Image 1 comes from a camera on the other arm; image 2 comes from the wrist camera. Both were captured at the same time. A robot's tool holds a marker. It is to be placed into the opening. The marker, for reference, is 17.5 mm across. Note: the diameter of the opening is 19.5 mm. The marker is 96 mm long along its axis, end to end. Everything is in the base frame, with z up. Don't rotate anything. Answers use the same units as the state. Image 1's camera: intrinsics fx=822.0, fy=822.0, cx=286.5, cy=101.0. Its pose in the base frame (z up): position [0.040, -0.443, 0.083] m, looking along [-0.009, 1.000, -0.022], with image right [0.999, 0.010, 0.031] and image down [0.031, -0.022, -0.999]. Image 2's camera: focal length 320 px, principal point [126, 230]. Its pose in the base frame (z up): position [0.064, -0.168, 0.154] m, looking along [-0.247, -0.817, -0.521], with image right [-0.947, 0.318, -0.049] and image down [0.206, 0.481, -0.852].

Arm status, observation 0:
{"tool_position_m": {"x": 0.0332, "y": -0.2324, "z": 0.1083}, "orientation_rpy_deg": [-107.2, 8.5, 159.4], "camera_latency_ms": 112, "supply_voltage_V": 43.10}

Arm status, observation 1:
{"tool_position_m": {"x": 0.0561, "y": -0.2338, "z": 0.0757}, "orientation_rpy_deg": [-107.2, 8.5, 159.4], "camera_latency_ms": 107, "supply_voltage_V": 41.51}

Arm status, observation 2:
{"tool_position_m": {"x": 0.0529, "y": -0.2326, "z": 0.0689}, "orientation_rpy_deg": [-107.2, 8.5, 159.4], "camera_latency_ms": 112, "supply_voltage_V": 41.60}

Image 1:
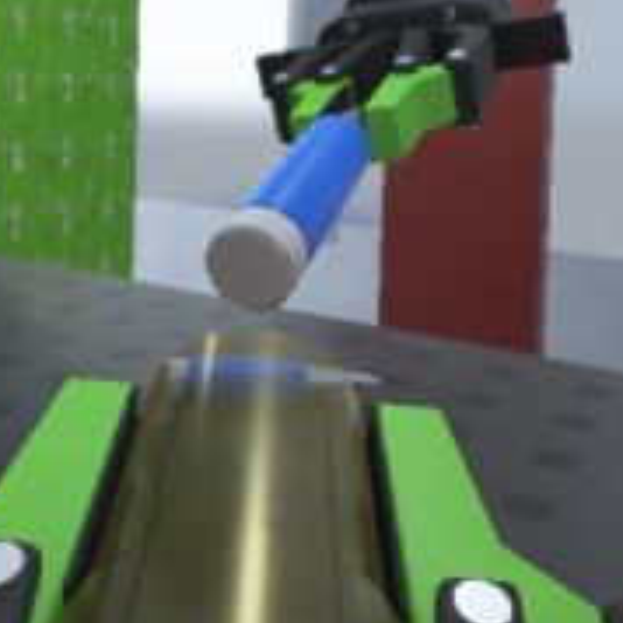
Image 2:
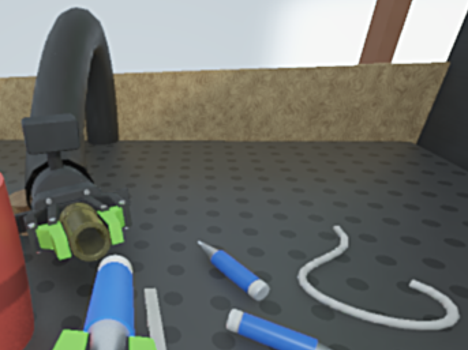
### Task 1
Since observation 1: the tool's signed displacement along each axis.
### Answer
{"x": -0.0032, "y": 0.0012, "z": -0.0068}
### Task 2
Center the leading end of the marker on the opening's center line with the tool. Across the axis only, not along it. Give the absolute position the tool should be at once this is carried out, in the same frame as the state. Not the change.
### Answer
{"x": 0.0561, "y": -0.2327, "z": 0.0693}
